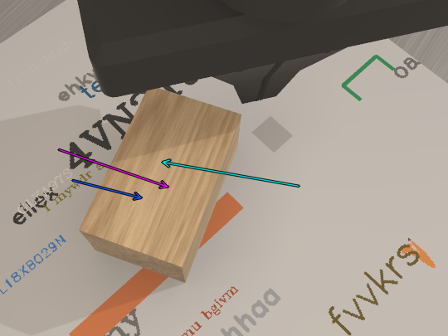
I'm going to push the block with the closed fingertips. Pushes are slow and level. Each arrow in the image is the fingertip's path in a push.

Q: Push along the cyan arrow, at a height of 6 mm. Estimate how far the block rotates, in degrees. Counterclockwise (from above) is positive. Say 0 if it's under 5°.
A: 48
